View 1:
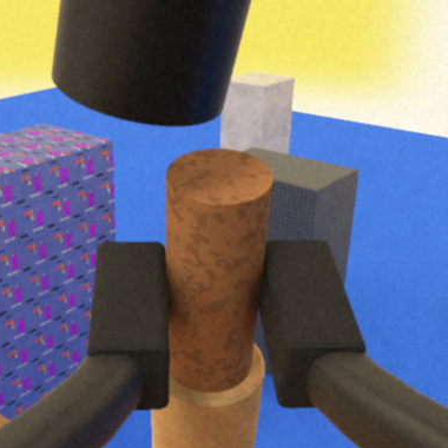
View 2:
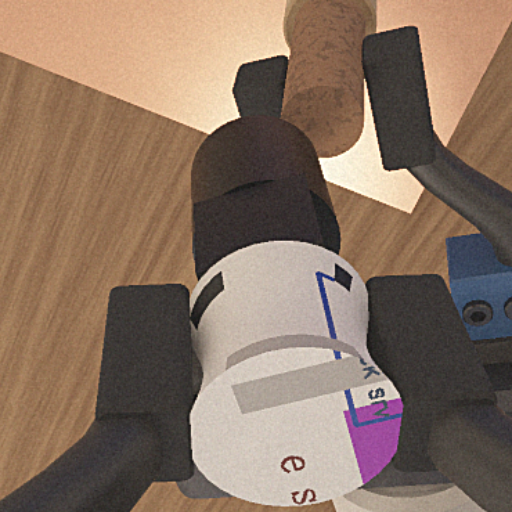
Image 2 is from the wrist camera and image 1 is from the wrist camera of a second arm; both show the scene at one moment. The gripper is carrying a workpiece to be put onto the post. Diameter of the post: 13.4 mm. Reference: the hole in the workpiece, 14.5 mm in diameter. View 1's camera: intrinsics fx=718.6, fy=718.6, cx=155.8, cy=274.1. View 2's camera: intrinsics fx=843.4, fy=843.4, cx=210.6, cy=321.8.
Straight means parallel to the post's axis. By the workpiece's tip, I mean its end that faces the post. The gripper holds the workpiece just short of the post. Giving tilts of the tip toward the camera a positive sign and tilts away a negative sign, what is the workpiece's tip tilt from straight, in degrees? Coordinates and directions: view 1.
+6°
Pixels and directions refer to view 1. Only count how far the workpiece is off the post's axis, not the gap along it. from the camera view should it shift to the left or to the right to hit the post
to the right
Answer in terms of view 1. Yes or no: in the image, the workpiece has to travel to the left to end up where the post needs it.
No
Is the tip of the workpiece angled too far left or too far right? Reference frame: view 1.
Too far left
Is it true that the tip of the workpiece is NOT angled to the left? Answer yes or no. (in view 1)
no
